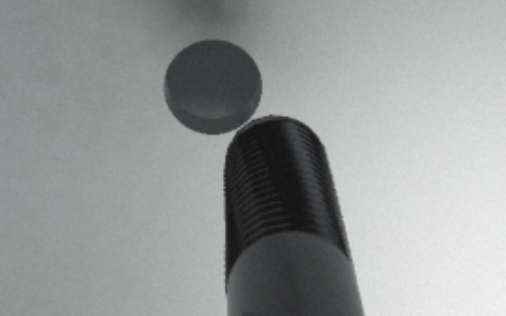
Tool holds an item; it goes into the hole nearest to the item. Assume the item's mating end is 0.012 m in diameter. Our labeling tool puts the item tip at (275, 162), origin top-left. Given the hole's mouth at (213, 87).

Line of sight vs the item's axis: 19.7 degrees
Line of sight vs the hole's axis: 16.1 degrees
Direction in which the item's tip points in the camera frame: [0.00, -0.35, 0.94]
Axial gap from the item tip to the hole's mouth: 23.6 mm
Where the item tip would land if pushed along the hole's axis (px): (266, 102)

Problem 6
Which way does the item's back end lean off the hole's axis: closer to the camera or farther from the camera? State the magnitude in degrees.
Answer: 0.1 degrees farther

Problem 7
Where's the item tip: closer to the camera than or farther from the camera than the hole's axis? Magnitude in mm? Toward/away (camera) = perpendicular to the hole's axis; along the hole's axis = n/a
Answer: 2.7 mm farther

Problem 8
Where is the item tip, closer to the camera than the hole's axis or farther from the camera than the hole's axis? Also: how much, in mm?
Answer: 2.7 mm farther
